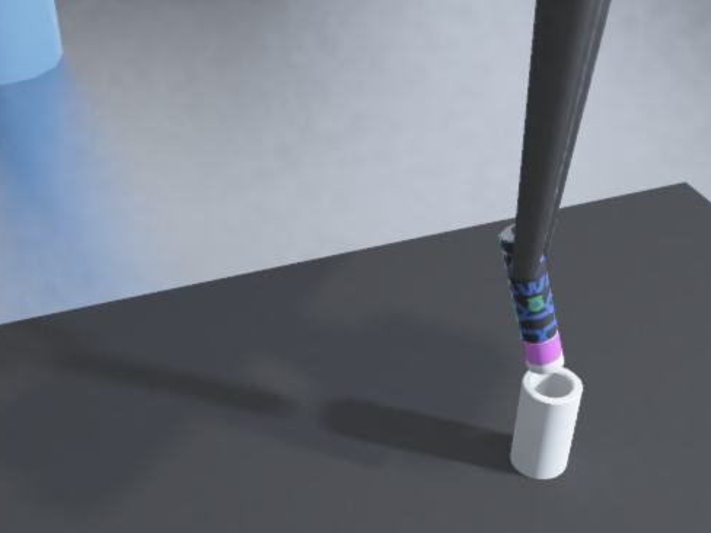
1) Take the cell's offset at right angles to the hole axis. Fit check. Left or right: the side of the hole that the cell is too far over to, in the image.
Left
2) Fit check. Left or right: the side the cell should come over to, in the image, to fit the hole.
Right
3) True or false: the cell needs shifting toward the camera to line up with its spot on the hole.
False
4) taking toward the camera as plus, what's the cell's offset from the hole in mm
+2 mm
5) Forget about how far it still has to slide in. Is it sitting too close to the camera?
Yes
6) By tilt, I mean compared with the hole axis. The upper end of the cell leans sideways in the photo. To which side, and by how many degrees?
Left, 17°
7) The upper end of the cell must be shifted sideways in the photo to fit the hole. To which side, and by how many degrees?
Right, 17°
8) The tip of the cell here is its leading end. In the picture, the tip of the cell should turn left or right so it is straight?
left
